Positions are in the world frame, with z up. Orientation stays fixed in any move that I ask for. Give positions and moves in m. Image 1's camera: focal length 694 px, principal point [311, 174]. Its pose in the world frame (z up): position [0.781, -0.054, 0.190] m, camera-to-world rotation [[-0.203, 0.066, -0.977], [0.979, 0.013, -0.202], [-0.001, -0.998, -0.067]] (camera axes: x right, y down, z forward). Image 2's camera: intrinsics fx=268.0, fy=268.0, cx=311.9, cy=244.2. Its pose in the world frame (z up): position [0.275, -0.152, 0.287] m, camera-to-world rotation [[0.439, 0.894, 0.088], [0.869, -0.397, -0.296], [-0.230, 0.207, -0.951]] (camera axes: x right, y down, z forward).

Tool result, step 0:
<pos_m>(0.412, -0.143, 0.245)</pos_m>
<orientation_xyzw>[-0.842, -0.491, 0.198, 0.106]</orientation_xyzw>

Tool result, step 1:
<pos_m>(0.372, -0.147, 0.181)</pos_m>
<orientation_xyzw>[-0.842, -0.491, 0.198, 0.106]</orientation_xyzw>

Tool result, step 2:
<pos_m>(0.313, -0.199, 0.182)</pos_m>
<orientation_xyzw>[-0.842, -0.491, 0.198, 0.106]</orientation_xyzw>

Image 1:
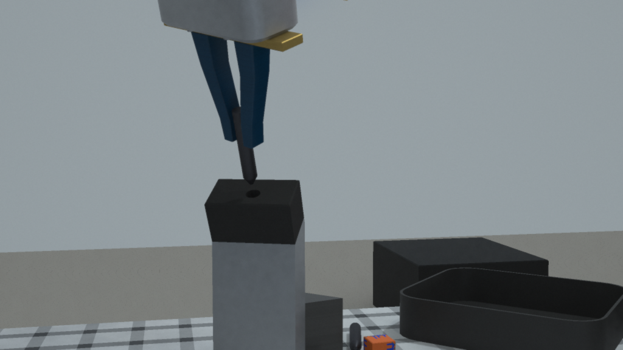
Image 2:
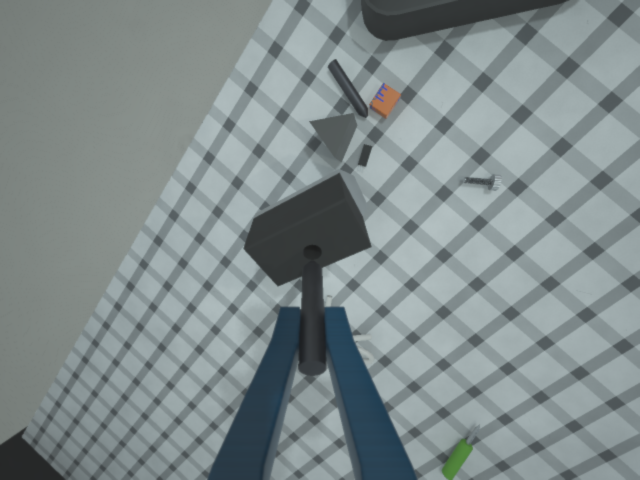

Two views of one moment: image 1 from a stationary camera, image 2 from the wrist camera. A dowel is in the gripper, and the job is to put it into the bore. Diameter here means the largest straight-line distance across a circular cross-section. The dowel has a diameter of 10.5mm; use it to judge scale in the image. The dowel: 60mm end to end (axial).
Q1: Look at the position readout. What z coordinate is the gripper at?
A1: 0.182 m

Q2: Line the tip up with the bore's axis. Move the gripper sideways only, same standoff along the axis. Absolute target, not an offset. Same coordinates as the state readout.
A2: (0.313, -0.199, 0.182)

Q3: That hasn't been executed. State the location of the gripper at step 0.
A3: (0.412, -0.143, 0.245)
